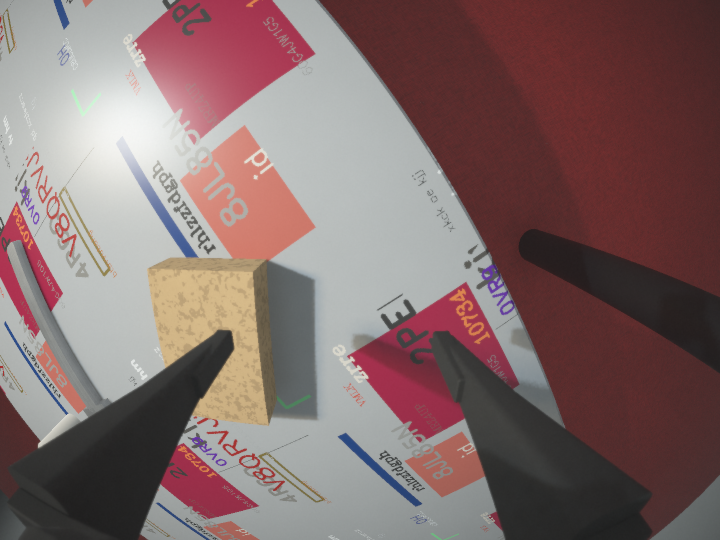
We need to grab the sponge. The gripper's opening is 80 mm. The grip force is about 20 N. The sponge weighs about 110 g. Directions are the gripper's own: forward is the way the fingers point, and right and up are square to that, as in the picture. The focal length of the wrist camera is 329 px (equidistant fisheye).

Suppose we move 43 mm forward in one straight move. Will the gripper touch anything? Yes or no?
Yes
